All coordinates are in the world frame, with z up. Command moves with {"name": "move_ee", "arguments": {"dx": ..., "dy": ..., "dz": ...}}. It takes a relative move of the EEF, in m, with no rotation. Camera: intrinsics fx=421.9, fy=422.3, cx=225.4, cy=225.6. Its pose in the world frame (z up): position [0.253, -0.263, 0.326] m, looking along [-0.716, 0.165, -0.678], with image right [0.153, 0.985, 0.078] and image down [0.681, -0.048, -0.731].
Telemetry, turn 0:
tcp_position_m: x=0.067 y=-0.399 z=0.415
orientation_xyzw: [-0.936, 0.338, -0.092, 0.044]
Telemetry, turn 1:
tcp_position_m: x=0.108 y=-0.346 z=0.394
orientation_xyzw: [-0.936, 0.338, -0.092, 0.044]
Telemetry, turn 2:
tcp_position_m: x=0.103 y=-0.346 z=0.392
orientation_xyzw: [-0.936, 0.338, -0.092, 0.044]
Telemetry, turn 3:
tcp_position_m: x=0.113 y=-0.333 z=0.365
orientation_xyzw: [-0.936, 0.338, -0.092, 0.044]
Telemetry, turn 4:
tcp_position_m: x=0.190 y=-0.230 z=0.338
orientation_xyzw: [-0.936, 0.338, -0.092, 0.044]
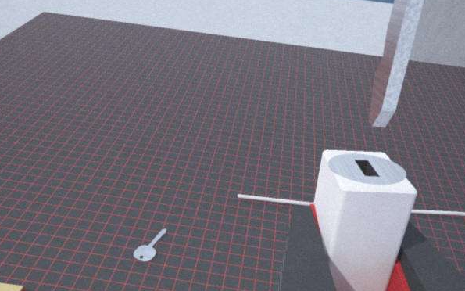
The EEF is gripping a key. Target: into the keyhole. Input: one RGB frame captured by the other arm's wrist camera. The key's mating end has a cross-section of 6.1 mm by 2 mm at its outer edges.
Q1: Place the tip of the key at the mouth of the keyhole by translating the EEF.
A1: {"name": "move_ee", "arguments": {"dx": 0.001, "dy": 0.000, "dz": -0.007}}
